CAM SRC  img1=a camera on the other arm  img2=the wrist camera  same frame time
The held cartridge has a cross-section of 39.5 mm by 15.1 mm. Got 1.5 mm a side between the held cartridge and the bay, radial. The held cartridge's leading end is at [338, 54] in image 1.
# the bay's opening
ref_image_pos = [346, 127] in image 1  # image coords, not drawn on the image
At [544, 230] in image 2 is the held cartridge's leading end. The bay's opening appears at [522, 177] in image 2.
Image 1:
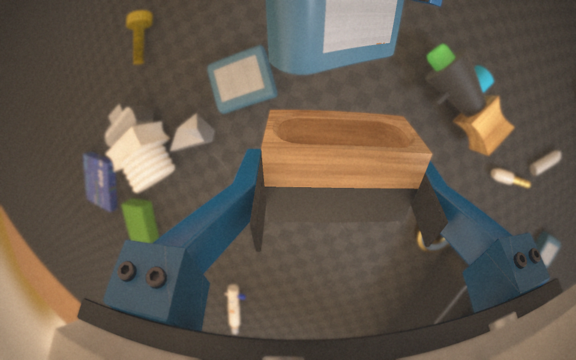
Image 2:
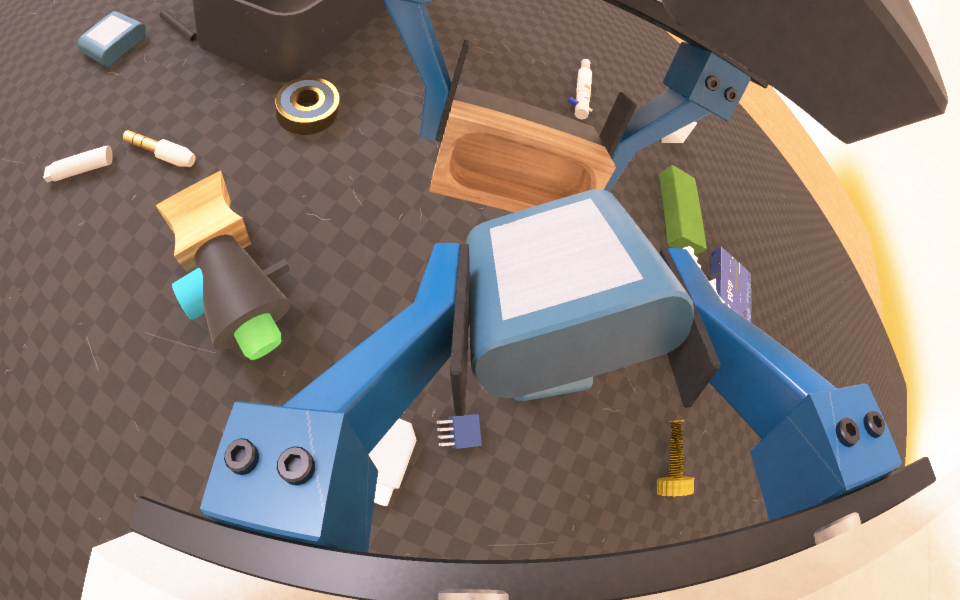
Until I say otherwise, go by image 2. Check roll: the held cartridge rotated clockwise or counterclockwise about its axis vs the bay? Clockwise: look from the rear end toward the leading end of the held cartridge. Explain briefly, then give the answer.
Across its leading end, its midline runs from [472, 252] to [615, 209]
Matched to the bay, that would run from [470, 211] to [609, 248]
So it's rolled about 35° counterclockwise
So: Counterclockwise
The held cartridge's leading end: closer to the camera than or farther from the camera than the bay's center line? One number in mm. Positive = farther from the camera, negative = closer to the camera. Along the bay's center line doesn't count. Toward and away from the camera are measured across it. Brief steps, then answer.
Image 2: leading end at [544, 230], bay at [522, 177]
Image 1: leading end at [338, 54], bay at [346, 127]
Let g be the gap along the axis, d the offset away from image 2's camera, and s the offset to the right in image 2
s ≈ 3.5 mm
In image 2 it looks 13.8 mm out along the axis: 0.51 g + 0.86 d - 0.03 s = 13.8
In image 1 it looks 20.0 mm out along the axis: 0.89 g + 0.33 d - 0.3 s = 20.0
Solving: g = 22.6 mm, d = 2.7 mm
So: 2.7
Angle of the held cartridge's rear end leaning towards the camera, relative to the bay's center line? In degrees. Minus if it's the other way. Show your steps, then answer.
Leading end at [544, 230]
30 mm back along its center line: [572, 305]
If it were straight, that would be at [559, 324]
The difference has a component of 15.4 px closer to the camera
At about 3.27 px/mm, that's 15.4 / 3.27 = 4.7 mm
Its rear end leans asin(4.7 / 30) = 9° that way, so its leading end points farther from the camera
So: 9
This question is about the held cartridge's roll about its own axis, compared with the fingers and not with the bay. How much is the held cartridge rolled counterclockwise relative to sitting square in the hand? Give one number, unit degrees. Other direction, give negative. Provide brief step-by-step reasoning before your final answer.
Across its leading end, its midline runs from [472, 252] to [615, 209]
Square in the fingers, that would run from [467, 231] to [615, 230]
So it's rolled about 19° counterclockwise
So: 19
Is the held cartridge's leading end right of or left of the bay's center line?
Right
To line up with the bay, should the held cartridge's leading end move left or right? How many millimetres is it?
Left, 3.5 mm
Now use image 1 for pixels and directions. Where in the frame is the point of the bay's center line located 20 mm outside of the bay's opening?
[353, 65]
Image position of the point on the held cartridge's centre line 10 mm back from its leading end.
[341, 20]
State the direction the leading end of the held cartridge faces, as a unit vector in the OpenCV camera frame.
[0.01, 0.63, 0.77]
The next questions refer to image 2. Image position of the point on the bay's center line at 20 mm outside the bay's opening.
[528, 217]
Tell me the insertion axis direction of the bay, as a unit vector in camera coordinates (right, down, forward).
[0.00, -0.74, 0.67]
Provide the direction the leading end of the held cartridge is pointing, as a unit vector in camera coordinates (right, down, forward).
[-0.05, -0.61, 0.79]
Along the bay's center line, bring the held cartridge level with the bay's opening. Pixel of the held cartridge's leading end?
[535, 183]
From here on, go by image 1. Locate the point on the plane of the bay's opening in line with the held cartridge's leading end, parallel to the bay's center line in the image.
[331, 125]
